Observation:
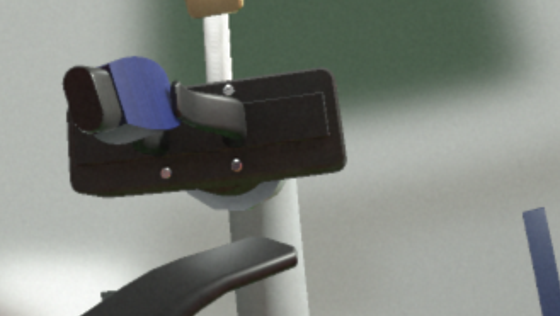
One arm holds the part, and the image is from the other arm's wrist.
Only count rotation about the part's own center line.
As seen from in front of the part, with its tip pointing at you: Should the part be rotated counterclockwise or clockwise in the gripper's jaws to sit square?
Clockwise

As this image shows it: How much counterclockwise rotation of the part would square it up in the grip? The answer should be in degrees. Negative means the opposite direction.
-11.6
